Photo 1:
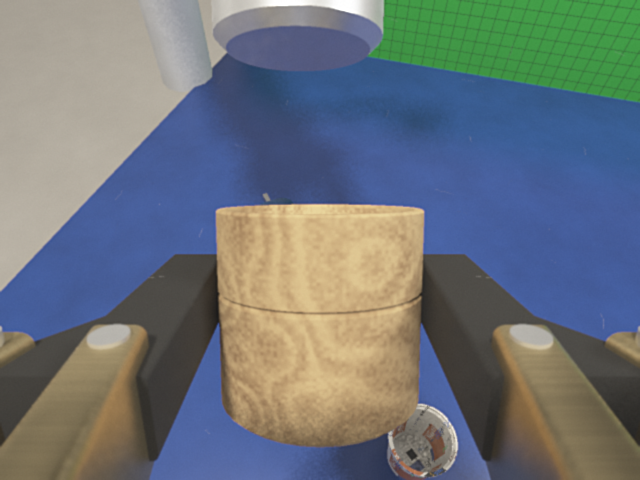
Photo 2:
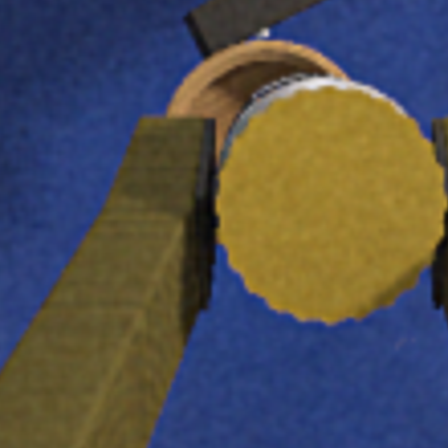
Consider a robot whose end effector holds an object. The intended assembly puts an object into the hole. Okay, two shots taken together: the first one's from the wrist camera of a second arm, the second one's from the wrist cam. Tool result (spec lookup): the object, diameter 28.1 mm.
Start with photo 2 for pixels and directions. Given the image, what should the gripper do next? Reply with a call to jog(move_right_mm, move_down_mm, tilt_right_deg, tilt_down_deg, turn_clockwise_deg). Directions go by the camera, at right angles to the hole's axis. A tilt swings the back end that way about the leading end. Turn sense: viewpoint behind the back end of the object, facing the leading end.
jog(-6.7, -0.6, 0, 0, 0)
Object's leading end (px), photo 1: [298, 52]
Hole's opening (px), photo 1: [319, 208]
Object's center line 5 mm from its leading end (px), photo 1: [298, 20]
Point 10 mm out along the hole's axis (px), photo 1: [319, 154]
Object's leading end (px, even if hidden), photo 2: [309, 160]
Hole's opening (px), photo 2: [266, 146]
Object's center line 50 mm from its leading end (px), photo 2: [326, 193]
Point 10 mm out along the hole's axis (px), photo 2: [266, 150]
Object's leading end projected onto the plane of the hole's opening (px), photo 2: [303, 149]
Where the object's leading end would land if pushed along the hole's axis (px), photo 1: [299, 210]
